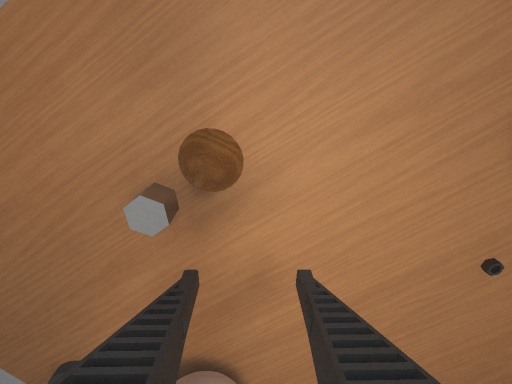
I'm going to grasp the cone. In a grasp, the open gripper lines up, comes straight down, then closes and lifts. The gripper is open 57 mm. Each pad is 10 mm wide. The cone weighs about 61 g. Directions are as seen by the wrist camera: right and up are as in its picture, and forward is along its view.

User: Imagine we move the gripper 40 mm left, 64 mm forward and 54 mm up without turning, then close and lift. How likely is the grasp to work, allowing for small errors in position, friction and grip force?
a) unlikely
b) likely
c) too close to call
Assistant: c

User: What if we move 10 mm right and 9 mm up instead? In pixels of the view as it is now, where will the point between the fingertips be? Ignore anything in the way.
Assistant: (264, 262)

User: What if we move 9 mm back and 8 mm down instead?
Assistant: (247, 298)

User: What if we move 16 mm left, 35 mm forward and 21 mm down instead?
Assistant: (228, 288)

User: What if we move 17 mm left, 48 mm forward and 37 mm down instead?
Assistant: (228, 302)
